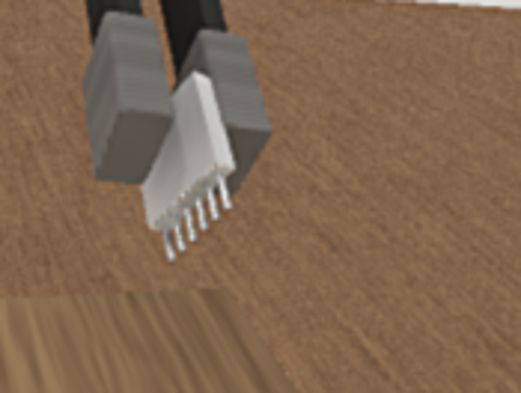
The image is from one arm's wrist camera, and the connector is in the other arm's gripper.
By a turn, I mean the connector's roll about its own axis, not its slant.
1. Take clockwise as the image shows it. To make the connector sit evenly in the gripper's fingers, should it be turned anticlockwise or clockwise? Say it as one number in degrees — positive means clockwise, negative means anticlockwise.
-17

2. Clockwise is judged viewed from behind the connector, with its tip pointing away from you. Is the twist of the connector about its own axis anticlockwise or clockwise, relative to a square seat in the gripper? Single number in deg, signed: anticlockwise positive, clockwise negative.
17

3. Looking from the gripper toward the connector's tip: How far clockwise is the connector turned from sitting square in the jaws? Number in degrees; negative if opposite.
-17

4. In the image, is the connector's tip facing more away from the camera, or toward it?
Toward

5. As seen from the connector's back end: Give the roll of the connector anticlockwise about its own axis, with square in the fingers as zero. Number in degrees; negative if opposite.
17
